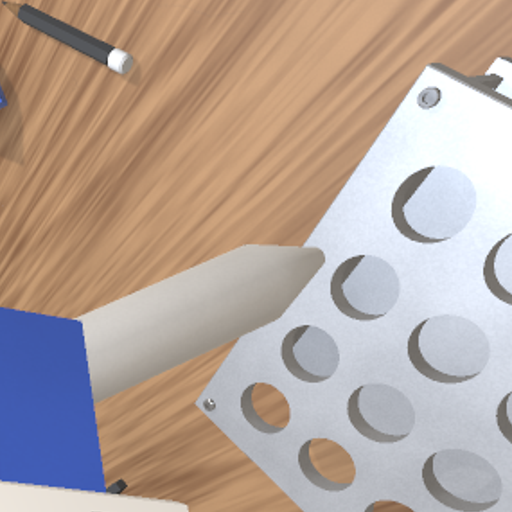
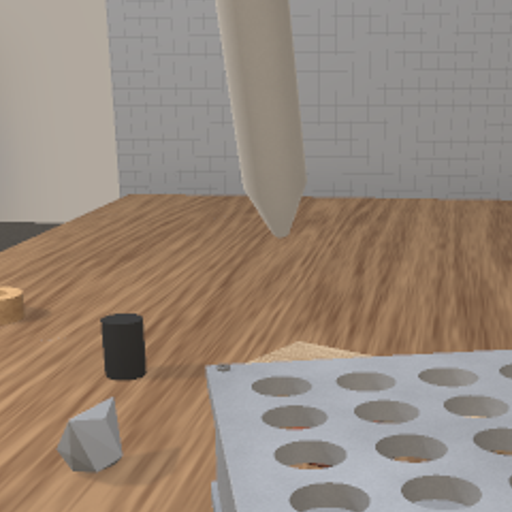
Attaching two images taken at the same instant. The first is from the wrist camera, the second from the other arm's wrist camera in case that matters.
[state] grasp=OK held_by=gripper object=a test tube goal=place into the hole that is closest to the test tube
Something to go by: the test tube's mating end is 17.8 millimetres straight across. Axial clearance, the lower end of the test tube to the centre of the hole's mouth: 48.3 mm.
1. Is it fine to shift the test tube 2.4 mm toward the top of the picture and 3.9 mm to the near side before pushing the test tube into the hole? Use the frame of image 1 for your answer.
Not yet. Swing the test tube's tail end 4° toward the top of the picture and 20° to the near side, pivoting on its tip. Then make that move, and guide it straight in.
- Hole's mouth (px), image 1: [431, 205]
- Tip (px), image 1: [317, 257]
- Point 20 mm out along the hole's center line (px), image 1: [393, 218]
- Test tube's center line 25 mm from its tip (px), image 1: [222, 299]
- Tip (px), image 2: [281, 233]
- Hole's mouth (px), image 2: [281, 386]
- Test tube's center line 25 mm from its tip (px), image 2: [271, 152]
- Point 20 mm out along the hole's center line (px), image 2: [281, 324]
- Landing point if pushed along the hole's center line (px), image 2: [282, 391]
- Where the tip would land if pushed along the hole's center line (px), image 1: [418, 220]
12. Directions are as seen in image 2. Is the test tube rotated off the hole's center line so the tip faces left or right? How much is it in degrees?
6° right
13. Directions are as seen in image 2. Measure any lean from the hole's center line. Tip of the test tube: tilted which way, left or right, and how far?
6° to the right
